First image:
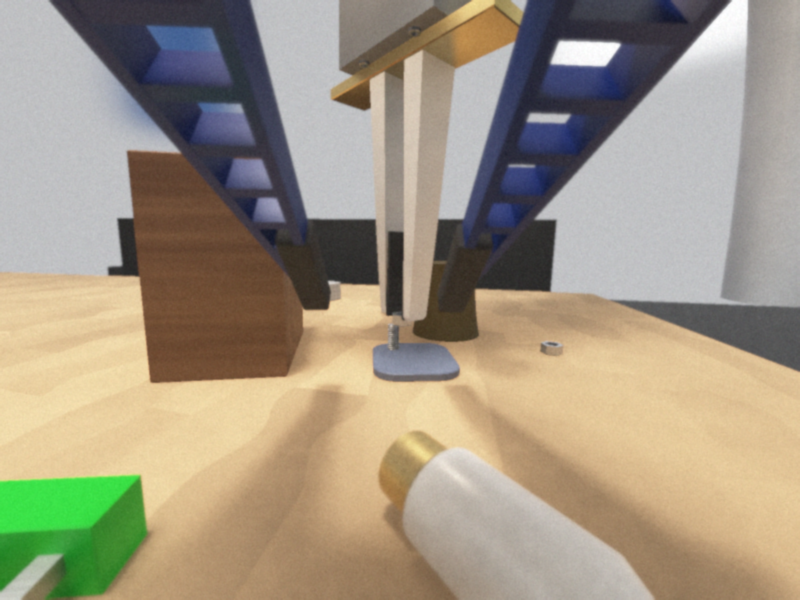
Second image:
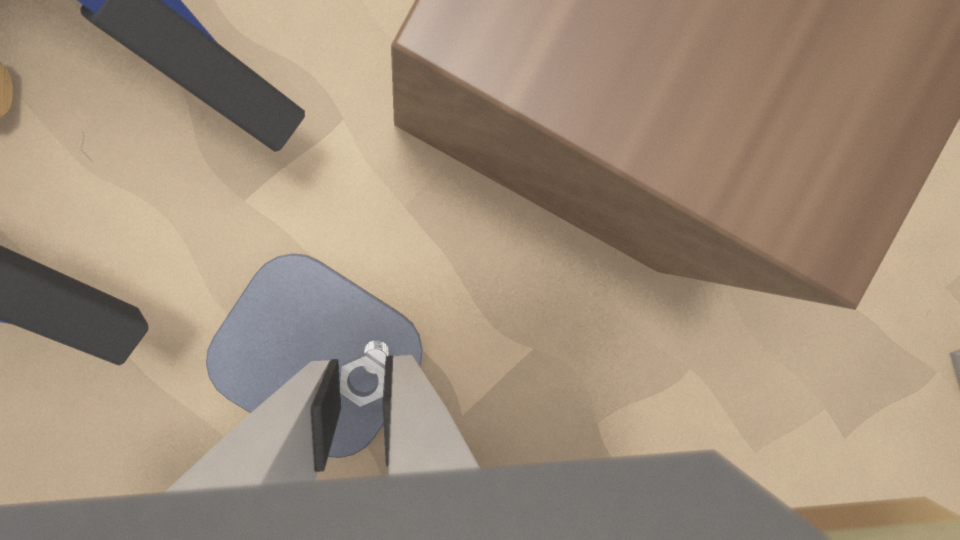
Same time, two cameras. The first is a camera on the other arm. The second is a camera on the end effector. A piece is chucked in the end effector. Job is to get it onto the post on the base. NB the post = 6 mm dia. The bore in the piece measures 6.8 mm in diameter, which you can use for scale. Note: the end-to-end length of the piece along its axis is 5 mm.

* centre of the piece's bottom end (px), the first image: [401, 323]
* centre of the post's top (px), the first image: [393, 324]
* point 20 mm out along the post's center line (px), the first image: [394, 285]
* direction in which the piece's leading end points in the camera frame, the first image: [-0.04, 0.98, 0.18]
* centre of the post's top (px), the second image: [375, 361]
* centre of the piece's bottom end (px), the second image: [364, 376]
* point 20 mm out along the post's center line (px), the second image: [372, 378]
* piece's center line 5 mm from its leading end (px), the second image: [362, 381]
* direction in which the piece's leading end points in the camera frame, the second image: [-0.07, -0.06, 1.00]
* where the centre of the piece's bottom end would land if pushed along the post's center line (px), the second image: [364, 376]
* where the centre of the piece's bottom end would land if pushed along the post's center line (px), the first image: [401, 324]

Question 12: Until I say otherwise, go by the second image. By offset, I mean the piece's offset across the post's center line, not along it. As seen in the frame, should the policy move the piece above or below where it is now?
Above

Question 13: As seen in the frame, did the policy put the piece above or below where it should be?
Below

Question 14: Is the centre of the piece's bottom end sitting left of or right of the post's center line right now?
left

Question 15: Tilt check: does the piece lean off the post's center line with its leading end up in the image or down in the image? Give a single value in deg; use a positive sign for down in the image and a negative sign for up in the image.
0
